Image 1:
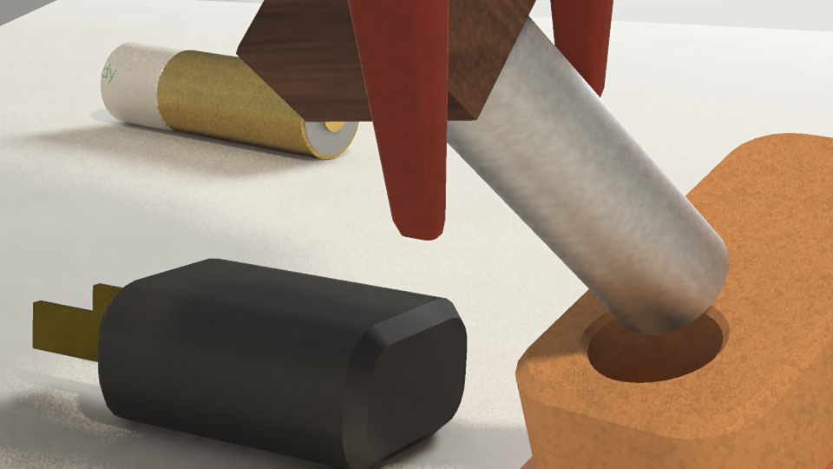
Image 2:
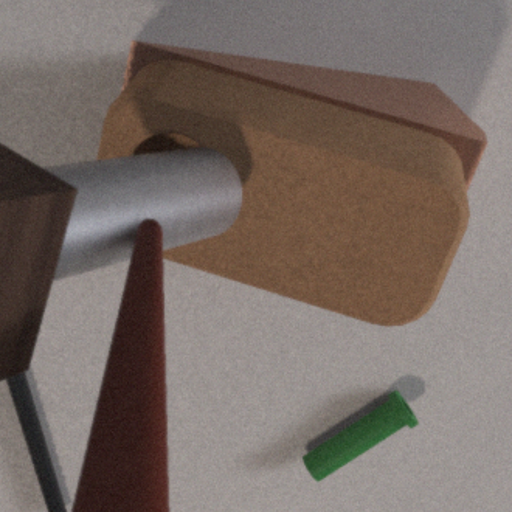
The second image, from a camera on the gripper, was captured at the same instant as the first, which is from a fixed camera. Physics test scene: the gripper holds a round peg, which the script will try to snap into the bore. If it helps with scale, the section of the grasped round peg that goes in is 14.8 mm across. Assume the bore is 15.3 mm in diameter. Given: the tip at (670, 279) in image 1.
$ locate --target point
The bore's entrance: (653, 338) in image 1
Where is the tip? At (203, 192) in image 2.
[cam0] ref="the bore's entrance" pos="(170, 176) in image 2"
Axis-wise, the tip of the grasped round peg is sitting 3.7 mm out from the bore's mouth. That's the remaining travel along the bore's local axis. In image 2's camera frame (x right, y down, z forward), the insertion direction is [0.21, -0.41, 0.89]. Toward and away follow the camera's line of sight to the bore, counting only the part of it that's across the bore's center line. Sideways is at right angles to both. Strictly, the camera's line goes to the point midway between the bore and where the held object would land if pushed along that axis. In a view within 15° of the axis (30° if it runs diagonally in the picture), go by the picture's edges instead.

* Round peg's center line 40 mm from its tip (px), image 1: (475, 66)
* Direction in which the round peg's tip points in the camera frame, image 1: [0.58, 0.55, 0.60]
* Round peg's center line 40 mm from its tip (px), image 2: (25, 228)
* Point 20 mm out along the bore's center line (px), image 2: (139, 233)
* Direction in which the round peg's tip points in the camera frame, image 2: [0.57, -0.08, 0.82]
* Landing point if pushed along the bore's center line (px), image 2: (208, 182)
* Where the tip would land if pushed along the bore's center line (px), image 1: (675, 306)

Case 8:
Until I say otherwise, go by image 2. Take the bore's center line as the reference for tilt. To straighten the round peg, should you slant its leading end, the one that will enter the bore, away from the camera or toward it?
toward

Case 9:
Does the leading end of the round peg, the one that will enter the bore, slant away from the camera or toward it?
away

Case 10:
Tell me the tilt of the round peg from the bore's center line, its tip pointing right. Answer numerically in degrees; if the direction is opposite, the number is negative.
27.9

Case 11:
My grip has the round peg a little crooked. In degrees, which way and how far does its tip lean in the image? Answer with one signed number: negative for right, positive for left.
-27.9°

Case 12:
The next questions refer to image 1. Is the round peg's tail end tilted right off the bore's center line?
No

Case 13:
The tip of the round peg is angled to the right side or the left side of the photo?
It is angled to the right side.
